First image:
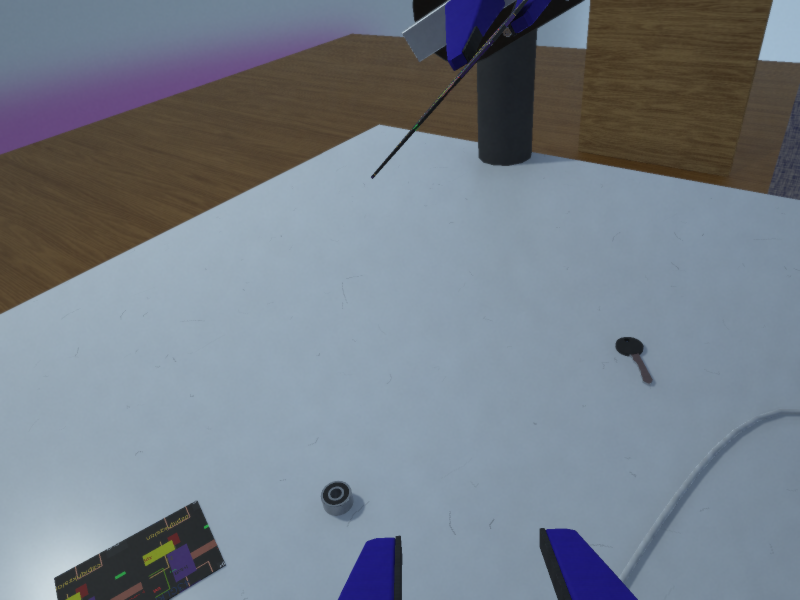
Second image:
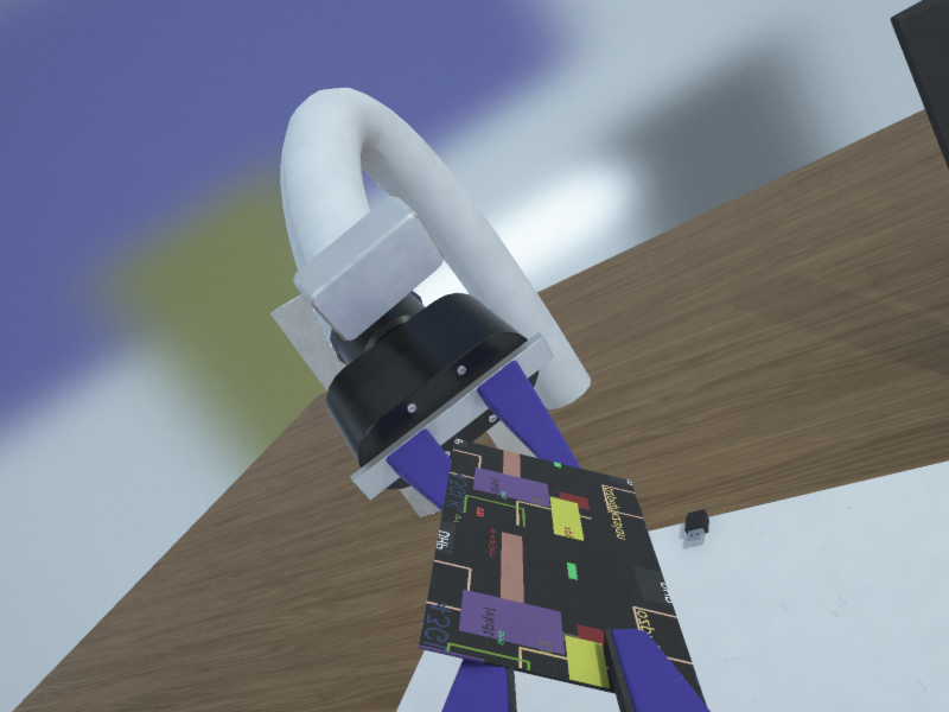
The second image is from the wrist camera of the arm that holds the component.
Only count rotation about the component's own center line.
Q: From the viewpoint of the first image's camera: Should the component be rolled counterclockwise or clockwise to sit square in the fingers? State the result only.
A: clockwise
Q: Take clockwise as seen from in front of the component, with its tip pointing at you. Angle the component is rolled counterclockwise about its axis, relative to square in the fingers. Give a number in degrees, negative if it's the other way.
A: 17.4
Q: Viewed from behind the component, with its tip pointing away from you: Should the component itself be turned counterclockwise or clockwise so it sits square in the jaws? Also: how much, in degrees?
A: counterclockwise, 17.4 degrees
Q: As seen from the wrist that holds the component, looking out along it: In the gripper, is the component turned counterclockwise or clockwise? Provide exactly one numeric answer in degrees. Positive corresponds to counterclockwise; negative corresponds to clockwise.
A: -17.4
